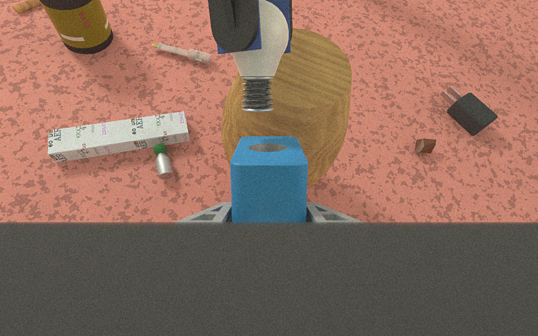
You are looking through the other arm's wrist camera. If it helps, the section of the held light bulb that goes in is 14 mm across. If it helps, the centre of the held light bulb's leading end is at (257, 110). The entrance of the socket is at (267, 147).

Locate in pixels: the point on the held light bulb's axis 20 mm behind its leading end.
(257, 60)
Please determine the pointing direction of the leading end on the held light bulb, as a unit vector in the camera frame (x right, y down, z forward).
[0.00, 0.96, 0.28]
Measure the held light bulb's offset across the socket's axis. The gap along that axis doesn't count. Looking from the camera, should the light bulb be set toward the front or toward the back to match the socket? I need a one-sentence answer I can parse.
It should be set toward the front.
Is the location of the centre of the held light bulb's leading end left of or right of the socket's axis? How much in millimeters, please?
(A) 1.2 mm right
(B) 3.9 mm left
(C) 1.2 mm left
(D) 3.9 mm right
B
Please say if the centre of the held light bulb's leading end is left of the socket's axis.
yes
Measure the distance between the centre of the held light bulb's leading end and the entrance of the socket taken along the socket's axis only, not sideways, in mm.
13.6 mm
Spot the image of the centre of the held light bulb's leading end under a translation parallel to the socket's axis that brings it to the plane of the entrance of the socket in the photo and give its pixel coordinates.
(258, 141)
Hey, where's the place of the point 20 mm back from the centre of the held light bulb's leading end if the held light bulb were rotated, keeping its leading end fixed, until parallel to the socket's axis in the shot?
(257, 60)
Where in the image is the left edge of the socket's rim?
(248, 147)
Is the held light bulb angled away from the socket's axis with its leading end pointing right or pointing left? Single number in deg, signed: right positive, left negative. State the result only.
0
